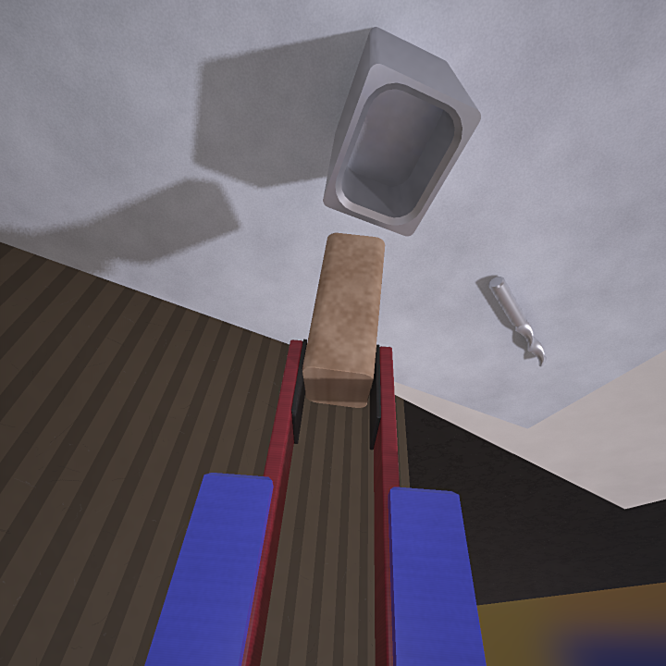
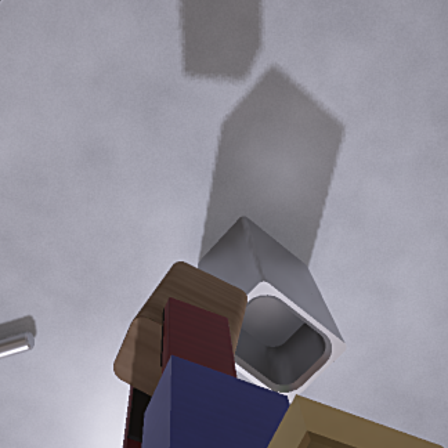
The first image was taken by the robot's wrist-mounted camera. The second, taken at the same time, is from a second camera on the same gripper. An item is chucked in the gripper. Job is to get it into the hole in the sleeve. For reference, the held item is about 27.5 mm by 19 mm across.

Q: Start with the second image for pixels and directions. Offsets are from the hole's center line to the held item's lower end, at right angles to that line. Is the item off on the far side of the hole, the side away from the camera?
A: No
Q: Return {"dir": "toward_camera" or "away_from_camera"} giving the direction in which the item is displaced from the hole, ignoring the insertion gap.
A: {"dir": "toward_camera"}
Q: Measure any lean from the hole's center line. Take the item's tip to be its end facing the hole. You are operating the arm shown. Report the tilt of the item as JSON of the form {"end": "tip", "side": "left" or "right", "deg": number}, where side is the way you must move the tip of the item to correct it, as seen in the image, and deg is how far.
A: {"end": "tip", "side": "left", "deg": 10}
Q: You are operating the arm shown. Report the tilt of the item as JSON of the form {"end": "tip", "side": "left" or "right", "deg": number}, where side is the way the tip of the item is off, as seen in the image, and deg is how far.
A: {"end": "tip", "side": "right", "deg": 10}
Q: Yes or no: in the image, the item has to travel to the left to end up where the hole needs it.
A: No
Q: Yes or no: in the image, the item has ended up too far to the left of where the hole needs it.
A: Yes
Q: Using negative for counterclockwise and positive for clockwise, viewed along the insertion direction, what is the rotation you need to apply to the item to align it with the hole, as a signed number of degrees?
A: +18°
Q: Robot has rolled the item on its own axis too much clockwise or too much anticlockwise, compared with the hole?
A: anticlockwise
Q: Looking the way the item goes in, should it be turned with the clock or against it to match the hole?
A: With it
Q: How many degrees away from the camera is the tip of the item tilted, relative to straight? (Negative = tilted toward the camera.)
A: 11°
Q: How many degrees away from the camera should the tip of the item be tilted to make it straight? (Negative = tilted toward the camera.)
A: -11°
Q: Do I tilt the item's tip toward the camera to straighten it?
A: Yes.
